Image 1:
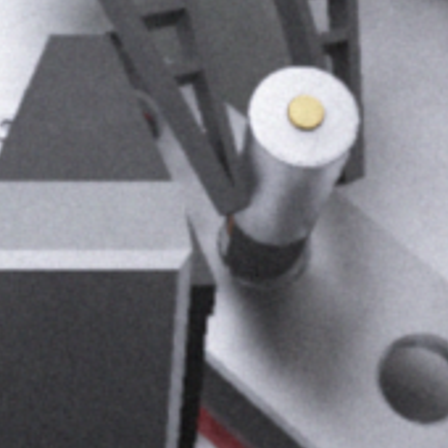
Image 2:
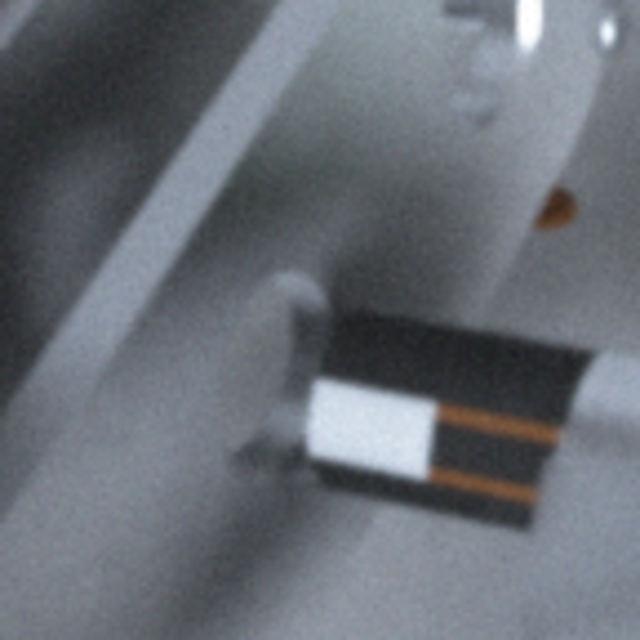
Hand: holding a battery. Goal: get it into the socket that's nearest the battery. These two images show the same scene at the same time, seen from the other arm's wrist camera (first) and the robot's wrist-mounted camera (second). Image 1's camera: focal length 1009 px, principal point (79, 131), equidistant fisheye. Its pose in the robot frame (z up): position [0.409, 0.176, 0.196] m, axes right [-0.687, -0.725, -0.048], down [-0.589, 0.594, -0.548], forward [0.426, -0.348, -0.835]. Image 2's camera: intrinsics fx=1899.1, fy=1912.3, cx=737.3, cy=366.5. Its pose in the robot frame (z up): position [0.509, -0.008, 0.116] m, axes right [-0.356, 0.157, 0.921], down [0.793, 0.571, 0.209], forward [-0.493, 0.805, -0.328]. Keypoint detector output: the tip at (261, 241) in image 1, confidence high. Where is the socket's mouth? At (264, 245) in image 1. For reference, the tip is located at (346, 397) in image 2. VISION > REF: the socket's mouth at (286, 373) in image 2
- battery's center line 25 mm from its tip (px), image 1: (280, 187)
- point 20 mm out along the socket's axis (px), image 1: (278, 188)
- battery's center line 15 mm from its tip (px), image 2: (531, 436)
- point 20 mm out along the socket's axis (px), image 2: (518, 431)
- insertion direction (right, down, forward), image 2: [-0.92, -0.21, 0.33]
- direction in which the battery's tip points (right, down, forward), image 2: [-0.96, -0.19, 0.19]
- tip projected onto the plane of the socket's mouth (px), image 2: (296, 385)
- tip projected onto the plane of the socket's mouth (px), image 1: (258, 252)
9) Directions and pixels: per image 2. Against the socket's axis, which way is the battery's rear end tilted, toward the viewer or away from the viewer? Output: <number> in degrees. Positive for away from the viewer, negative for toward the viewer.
8.2
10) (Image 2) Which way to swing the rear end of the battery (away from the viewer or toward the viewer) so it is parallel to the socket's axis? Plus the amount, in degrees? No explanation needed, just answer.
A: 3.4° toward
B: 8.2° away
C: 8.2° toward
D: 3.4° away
C
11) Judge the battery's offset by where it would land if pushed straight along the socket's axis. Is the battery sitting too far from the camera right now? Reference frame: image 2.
Yes
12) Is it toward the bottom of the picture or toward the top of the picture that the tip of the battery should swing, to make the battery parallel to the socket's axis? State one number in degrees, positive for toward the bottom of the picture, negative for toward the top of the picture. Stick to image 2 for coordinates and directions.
-2.3
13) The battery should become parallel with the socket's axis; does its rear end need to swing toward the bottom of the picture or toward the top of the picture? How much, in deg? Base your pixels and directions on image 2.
2.3° down
